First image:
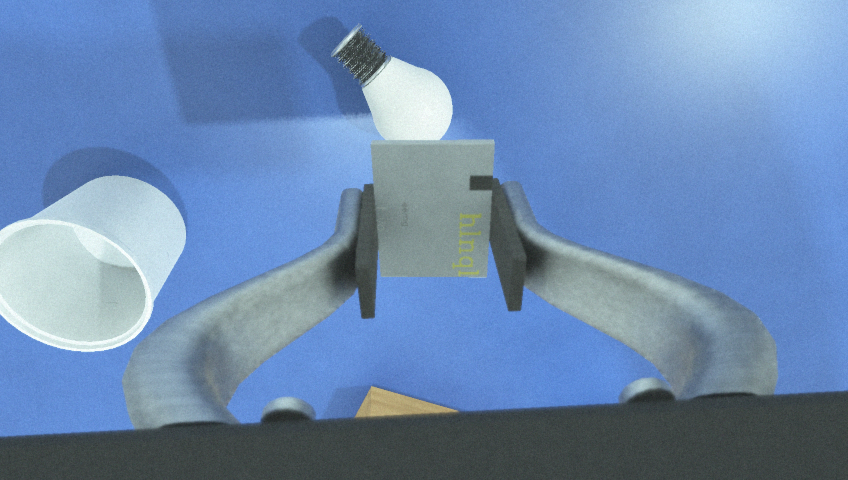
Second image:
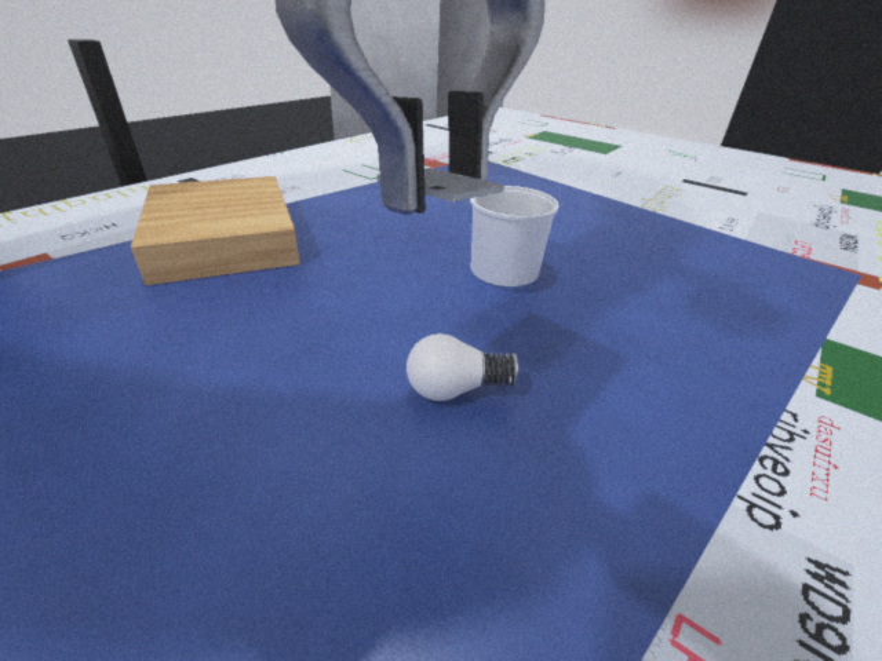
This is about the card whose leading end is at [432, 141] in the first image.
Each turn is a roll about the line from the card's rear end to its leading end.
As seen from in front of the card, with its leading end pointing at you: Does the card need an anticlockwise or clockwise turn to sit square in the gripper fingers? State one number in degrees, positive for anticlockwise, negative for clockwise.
+4
